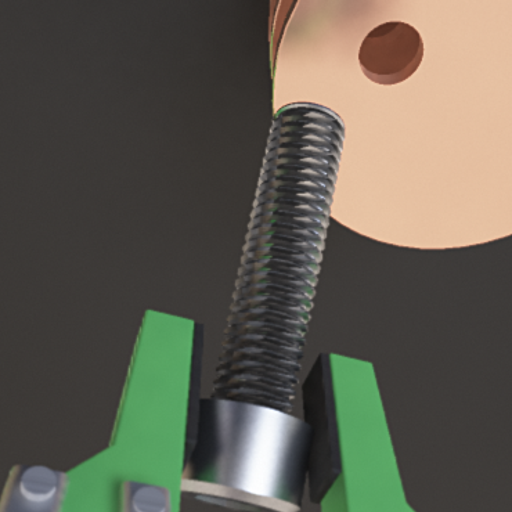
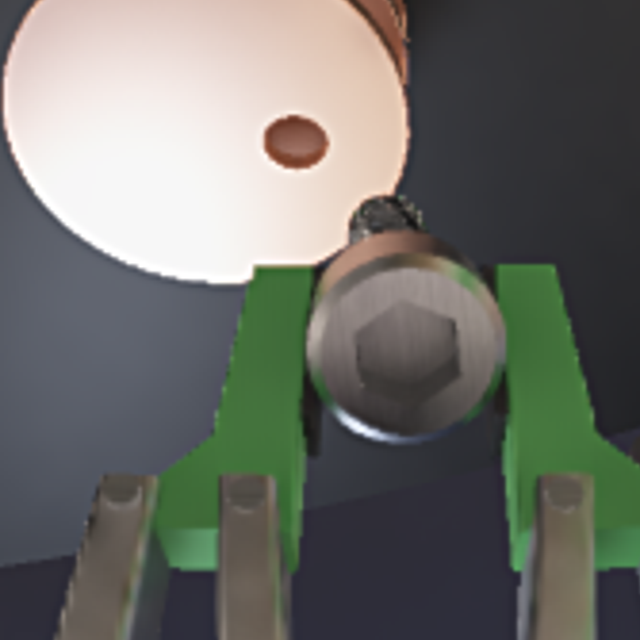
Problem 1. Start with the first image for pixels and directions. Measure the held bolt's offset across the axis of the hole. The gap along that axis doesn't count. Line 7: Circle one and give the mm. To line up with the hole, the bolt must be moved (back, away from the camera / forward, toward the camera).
Back, away from the camera, 8.1 mm

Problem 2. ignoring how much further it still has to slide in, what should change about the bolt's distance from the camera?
make it farther

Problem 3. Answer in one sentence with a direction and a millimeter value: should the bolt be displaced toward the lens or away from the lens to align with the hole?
It should be displaced 8.1 mm away from the lens.

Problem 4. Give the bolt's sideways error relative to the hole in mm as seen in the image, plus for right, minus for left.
-21.2 mm

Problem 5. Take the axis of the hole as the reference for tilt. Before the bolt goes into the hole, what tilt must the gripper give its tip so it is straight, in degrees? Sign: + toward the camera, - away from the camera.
-24°

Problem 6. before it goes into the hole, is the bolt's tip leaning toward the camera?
yes

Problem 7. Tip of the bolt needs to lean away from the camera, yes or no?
Yes

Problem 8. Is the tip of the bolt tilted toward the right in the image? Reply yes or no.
yes

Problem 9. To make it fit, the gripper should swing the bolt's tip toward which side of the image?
Left
